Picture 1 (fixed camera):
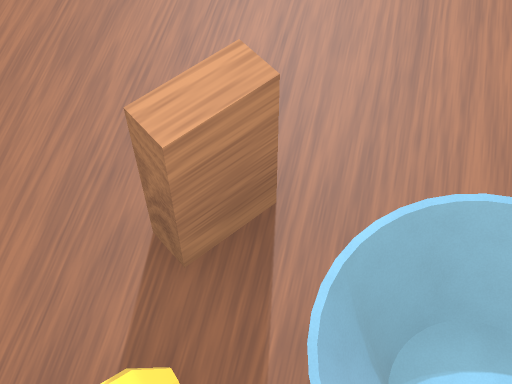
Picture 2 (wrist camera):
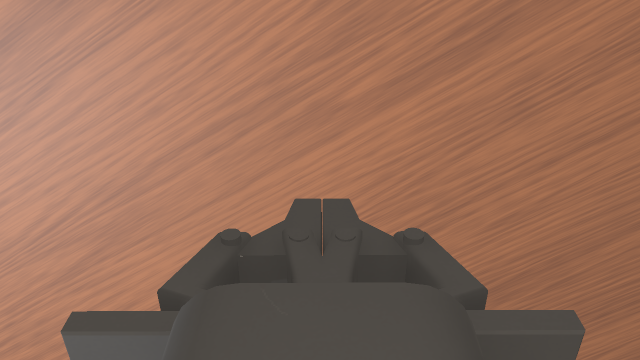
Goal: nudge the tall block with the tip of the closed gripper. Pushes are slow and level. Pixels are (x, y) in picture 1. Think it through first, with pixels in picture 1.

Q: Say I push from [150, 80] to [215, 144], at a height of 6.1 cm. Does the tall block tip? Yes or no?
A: Center of mass: [209, 161]
The push is 6.1 cm up, and the edge of the base is 1.2 cm past the center of mass.
Tipping takes table friction over about 0.2, and most tables have more.
Answer: Yes
